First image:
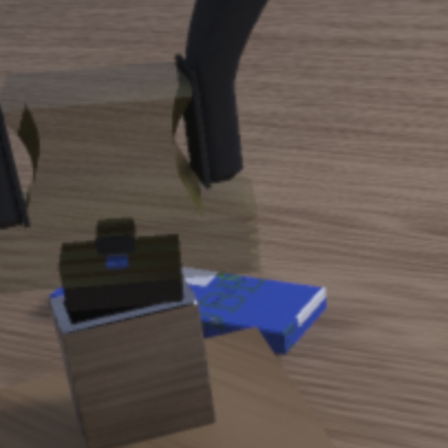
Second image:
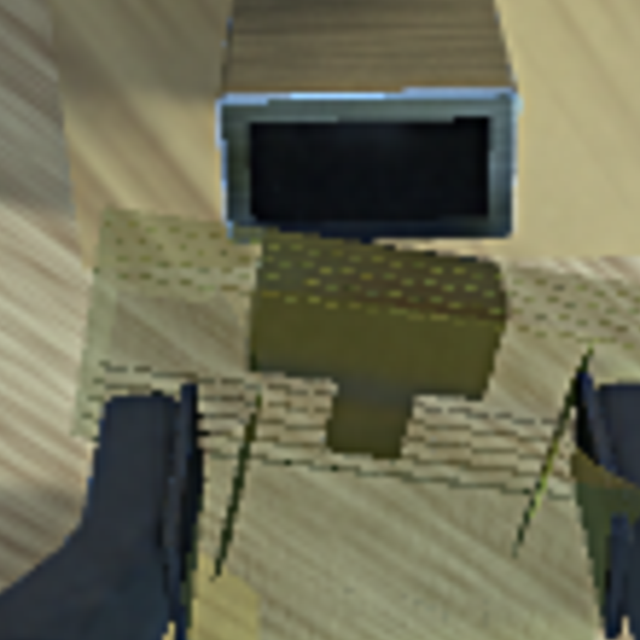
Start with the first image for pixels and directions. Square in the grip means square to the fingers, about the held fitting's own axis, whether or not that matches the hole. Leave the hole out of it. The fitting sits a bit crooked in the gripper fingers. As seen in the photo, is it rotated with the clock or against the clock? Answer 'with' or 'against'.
with
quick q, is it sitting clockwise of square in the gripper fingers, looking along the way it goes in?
yes
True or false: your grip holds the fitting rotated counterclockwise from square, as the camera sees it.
False
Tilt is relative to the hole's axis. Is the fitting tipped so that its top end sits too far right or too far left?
right
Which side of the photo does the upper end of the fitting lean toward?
The right.
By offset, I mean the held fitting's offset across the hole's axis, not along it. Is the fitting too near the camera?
Yes
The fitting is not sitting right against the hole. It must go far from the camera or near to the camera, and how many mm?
Far from the camera, by 10.4 mm.
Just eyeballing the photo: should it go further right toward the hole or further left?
It should go further left.
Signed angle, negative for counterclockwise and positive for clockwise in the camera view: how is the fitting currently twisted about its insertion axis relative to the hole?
13°
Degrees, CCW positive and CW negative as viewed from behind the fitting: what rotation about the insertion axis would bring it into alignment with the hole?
13°
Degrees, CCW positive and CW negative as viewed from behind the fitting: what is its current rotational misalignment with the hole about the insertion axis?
-13°
